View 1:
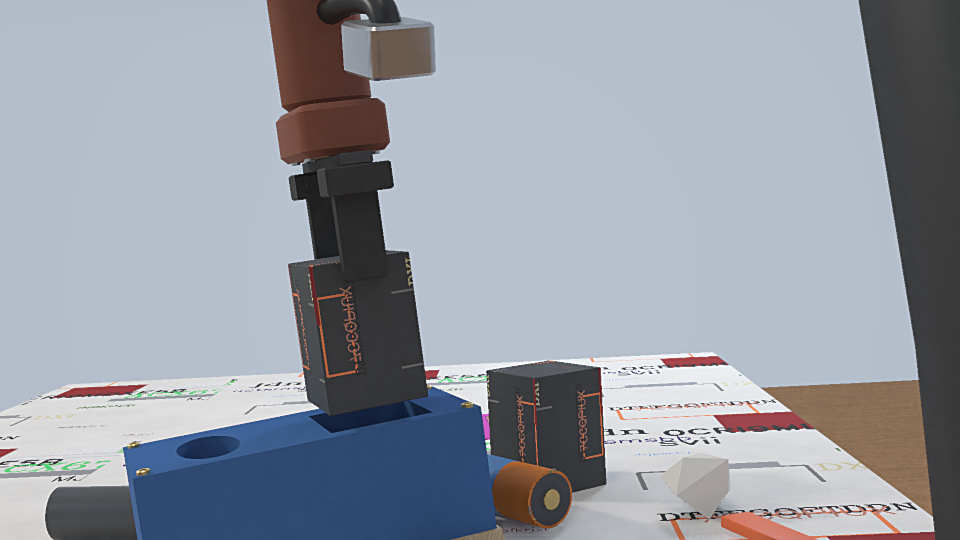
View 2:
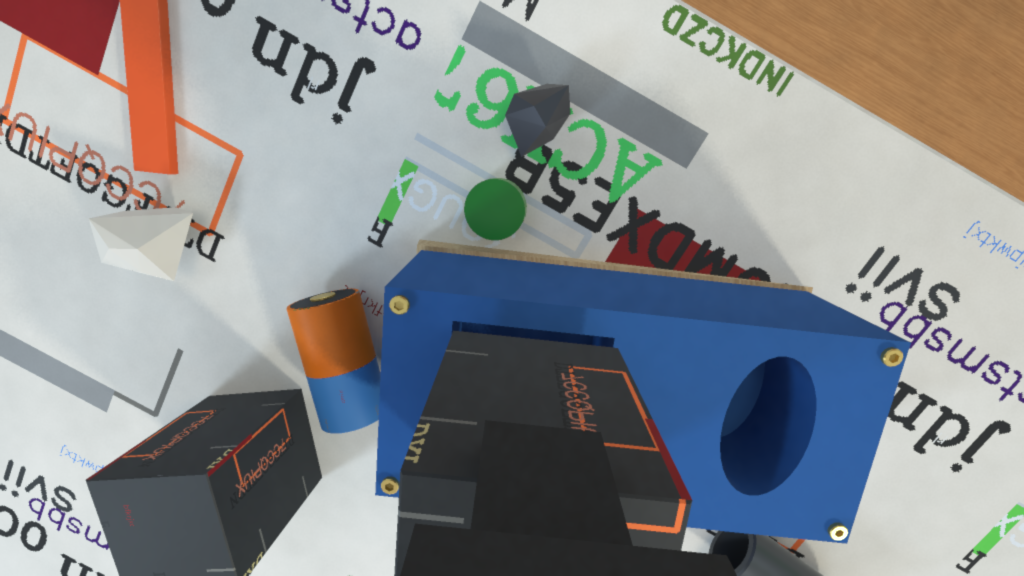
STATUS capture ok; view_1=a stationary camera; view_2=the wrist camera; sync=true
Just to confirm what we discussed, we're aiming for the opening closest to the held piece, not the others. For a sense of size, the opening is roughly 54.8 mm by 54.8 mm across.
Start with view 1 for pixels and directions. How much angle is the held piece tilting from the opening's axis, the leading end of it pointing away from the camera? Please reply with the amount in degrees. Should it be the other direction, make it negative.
0

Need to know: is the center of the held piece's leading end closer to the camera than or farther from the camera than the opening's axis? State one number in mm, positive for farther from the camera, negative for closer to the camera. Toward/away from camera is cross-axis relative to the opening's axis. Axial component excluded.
-1

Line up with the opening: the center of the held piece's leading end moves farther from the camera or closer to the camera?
farther
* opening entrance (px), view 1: (369, 414)
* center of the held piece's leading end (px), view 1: (366, 399)
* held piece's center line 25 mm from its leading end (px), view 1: (360, 353)
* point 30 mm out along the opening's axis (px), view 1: (361, 359)
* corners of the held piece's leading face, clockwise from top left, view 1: (307, 401), (399, 383), (428, 396), (329, 416)
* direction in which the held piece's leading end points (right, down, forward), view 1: [0.13, 0.99, 0.09]
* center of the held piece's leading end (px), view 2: (526, 413)
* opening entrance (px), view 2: (524, 403)
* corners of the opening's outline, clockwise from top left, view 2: (452, 320), (614, 337), (591, 479), (441, 464)
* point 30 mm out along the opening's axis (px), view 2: (525, 450)
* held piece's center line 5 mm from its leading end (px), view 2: (526, 420)
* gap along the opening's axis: 9 mm
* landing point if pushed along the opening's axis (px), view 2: (526, 401)
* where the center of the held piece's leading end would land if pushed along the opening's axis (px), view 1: (368, 414)

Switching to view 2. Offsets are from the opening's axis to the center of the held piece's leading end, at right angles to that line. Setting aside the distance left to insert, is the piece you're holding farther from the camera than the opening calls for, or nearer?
Nearer

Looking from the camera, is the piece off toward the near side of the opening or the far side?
Near side
